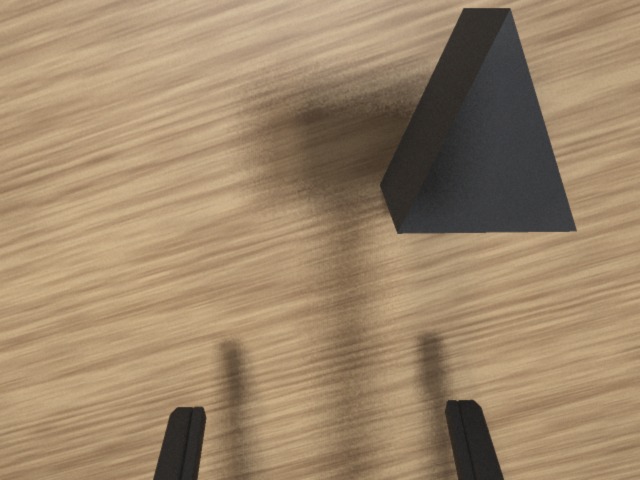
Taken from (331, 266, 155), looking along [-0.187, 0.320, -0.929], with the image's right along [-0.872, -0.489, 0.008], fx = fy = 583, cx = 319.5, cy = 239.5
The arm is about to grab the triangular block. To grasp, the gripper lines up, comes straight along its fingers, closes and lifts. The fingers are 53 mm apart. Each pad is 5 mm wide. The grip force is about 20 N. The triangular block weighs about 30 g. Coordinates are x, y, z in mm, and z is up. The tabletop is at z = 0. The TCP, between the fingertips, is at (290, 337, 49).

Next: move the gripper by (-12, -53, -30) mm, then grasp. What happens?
It's held firmly, and lifts cleanly.
